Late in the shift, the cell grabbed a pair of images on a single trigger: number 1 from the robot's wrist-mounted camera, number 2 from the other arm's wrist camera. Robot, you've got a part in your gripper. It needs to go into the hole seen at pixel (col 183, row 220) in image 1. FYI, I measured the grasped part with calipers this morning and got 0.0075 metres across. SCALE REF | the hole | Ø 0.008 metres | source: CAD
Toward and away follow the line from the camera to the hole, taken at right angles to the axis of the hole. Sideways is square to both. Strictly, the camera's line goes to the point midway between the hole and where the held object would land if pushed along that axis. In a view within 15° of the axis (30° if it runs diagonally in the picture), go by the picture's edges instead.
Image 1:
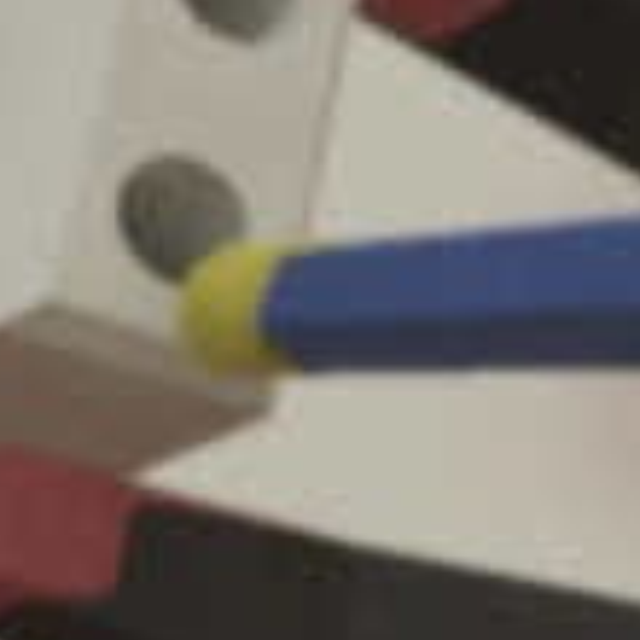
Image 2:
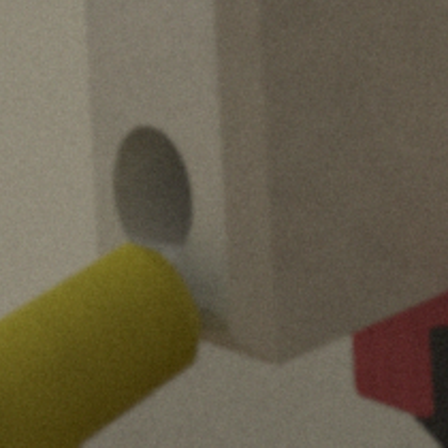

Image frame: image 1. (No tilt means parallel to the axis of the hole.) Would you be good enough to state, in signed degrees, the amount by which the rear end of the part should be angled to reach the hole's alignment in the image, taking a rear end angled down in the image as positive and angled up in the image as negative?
-7°
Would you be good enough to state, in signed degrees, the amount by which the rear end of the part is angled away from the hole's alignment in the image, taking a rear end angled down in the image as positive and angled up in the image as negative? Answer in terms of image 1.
+7°
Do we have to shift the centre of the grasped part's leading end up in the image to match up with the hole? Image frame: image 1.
yes
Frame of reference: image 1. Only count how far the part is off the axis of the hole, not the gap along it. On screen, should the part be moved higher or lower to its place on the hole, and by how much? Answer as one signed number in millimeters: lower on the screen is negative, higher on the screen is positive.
+6.0 mm
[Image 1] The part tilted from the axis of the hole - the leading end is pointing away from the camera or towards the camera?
away
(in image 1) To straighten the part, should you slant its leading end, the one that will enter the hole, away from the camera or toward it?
toward
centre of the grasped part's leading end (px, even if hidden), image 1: (243, 311)
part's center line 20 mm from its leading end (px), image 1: (380, 304)
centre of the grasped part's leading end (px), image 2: (172, 293)
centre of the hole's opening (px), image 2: (151, 193)
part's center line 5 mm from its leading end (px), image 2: (91, 347)
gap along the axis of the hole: 0.0015 m
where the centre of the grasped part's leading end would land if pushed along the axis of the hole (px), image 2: (194, 286)
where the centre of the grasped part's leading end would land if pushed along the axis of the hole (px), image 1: (228, 319)
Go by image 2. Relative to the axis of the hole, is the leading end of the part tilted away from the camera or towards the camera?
towards
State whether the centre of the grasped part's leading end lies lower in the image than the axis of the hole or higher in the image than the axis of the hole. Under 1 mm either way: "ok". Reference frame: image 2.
lower
